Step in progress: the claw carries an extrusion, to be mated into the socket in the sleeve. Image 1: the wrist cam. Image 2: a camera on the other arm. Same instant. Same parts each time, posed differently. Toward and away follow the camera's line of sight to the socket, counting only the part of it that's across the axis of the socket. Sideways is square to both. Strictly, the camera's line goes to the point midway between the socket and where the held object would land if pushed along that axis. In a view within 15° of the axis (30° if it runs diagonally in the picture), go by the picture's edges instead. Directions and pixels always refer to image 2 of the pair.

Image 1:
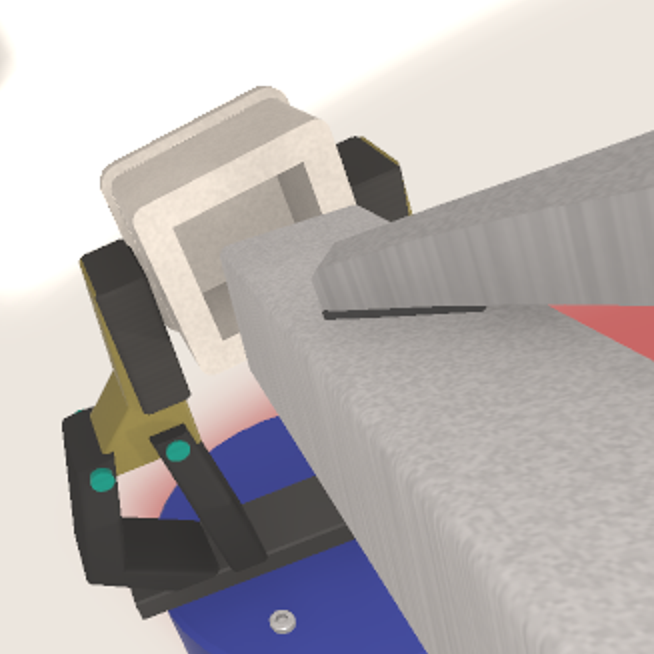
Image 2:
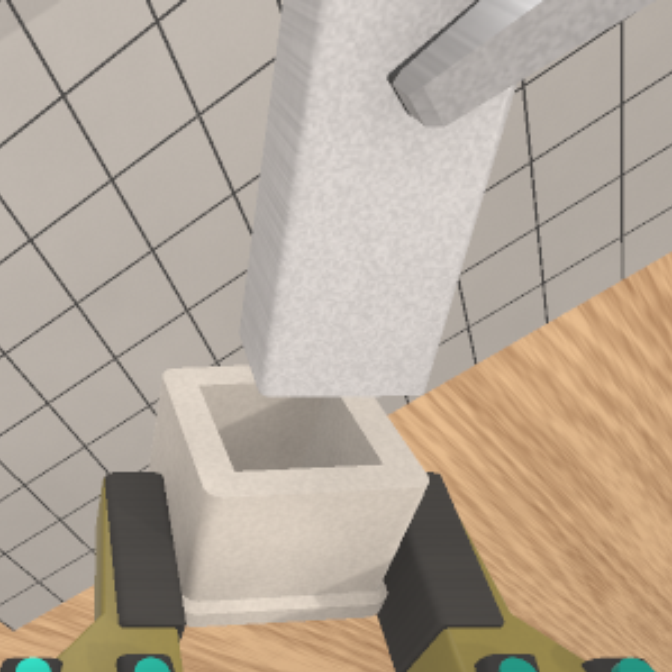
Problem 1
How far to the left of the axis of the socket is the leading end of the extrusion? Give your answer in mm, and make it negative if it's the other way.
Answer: -3

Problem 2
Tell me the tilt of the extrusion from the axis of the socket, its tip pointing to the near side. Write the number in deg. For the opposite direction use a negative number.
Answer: 5
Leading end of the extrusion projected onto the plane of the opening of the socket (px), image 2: (302, 433)

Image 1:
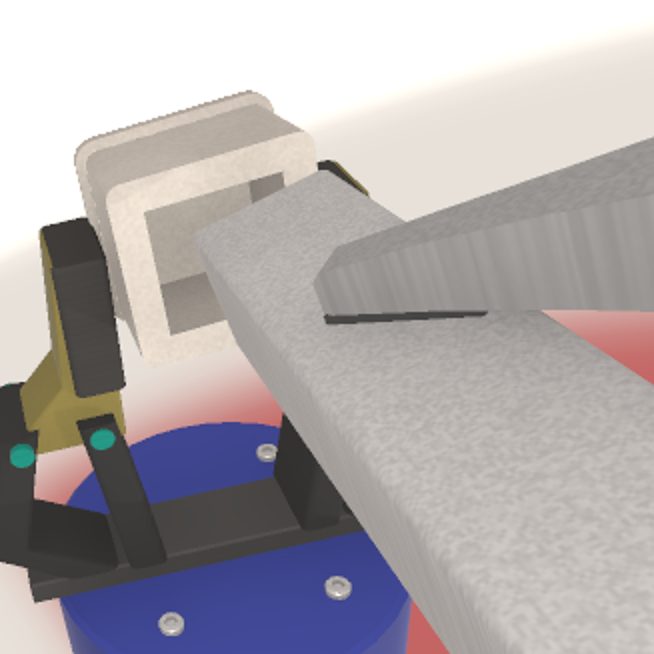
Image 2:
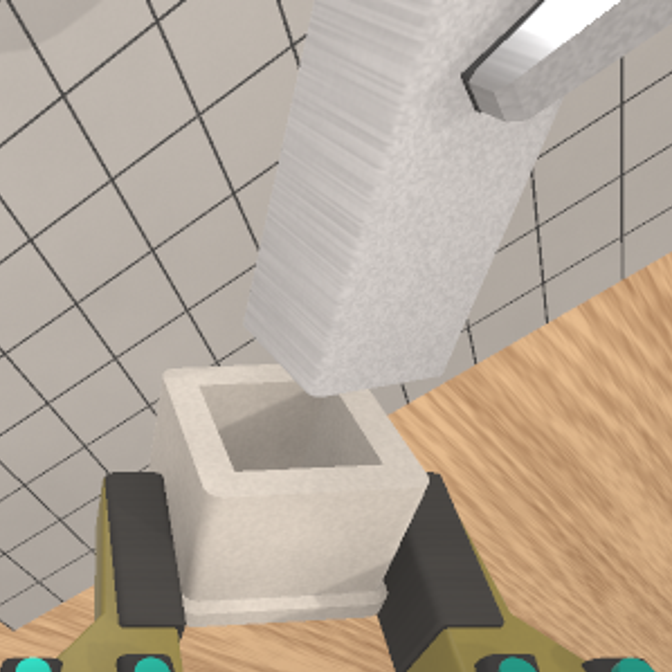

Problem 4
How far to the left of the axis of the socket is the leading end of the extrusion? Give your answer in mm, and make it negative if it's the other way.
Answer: -4

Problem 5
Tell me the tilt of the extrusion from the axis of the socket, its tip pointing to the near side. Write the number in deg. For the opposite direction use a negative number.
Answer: 0
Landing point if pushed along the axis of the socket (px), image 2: (316, 414)

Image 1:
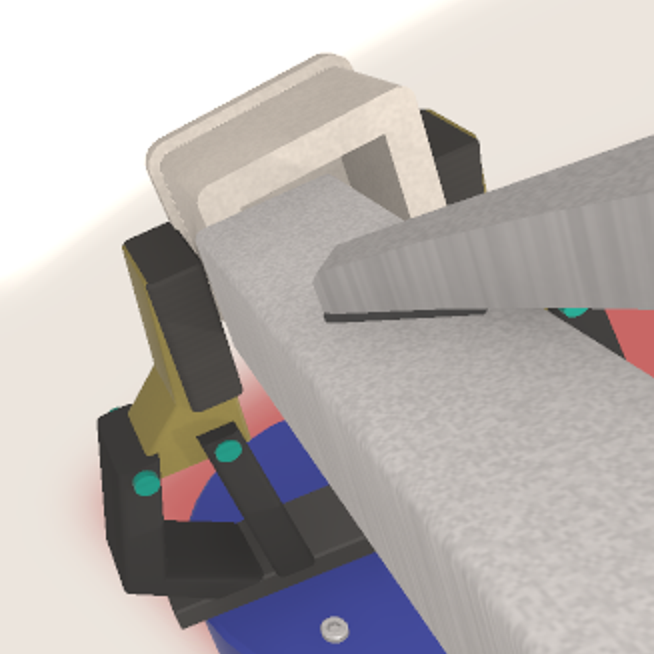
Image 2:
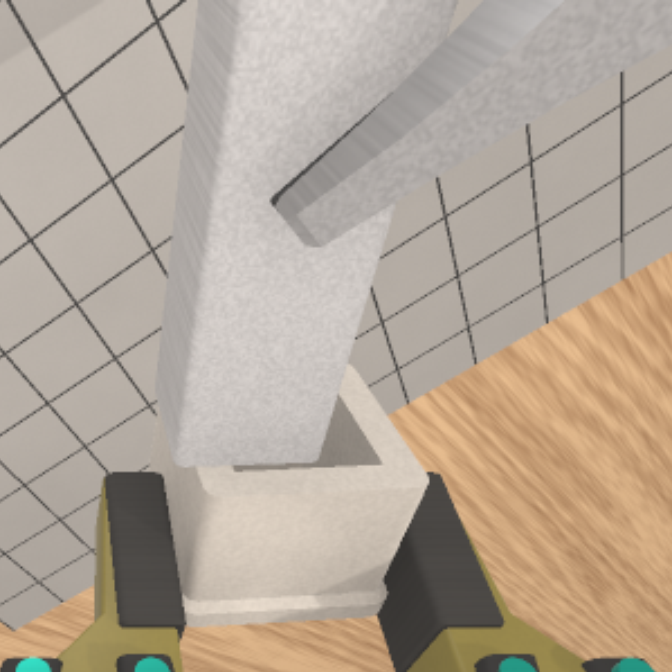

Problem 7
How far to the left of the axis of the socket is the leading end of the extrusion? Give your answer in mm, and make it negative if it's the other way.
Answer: 7
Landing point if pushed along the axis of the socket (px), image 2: (231, 425)

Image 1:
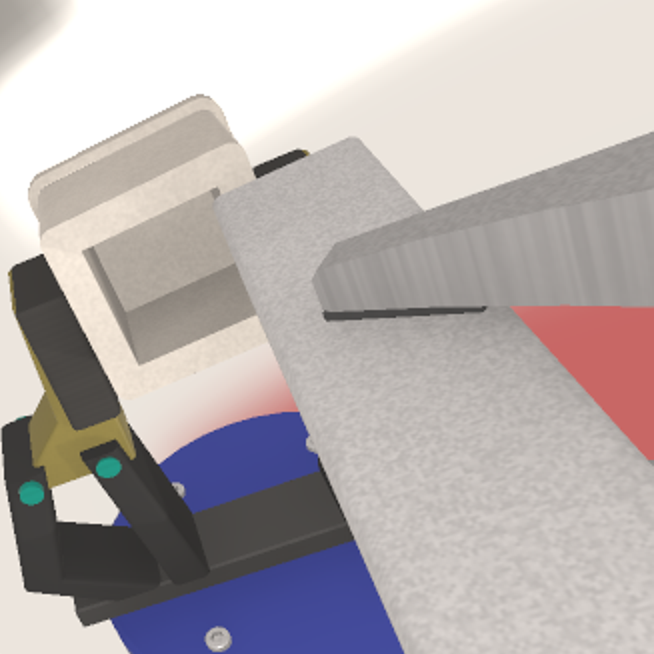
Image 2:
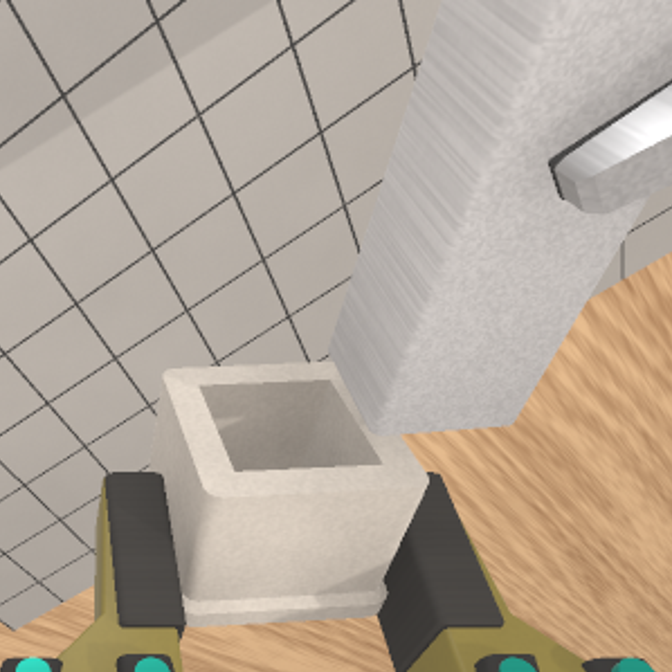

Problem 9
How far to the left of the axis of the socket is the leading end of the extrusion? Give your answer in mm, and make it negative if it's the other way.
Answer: -15

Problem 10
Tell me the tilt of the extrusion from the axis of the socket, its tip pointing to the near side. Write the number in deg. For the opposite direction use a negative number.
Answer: -6
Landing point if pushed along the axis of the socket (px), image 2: (404, 412)
